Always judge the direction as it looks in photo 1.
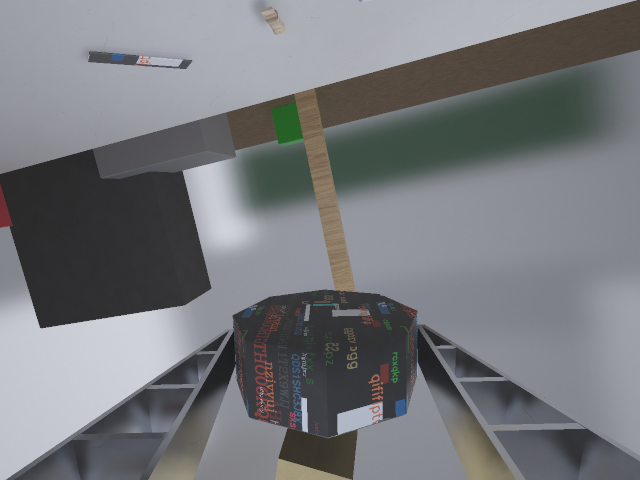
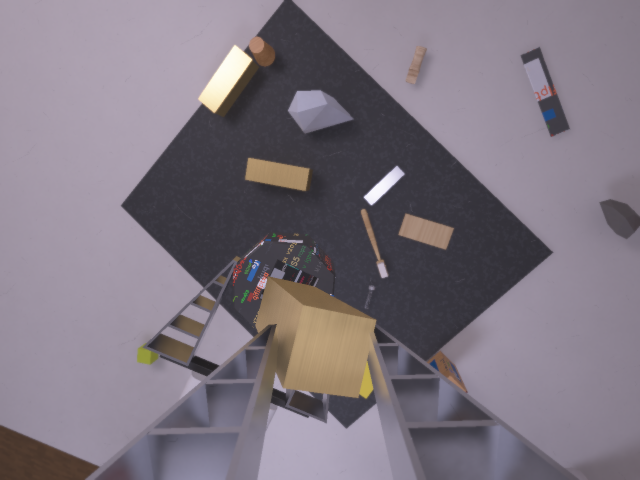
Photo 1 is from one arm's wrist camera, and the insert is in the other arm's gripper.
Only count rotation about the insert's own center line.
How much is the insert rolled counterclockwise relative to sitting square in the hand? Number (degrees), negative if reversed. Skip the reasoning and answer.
16
